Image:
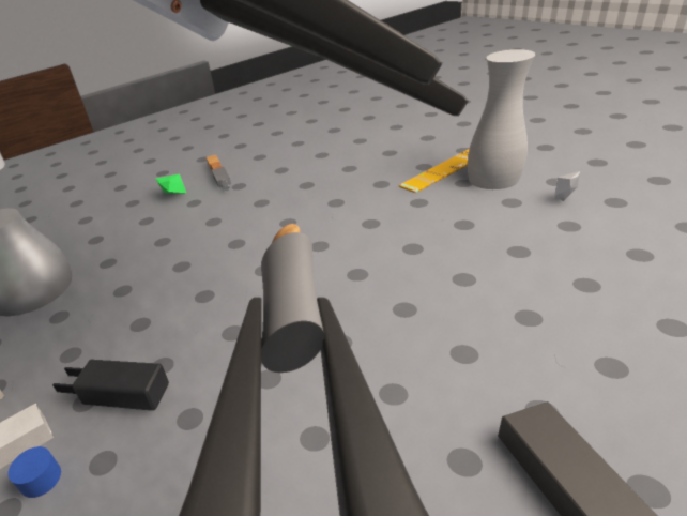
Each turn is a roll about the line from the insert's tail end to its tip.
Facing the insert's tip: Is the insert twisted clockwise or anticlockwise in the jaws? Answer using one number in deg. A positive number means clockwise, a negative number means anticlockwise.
-31
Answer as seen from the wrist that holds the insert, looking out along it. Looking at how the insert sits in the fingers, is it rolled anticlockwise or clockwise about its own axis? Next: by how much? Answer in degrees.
31° clockwise
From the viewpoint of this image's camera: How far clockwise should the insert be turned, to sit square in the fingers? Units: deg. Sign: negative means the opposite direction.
-31
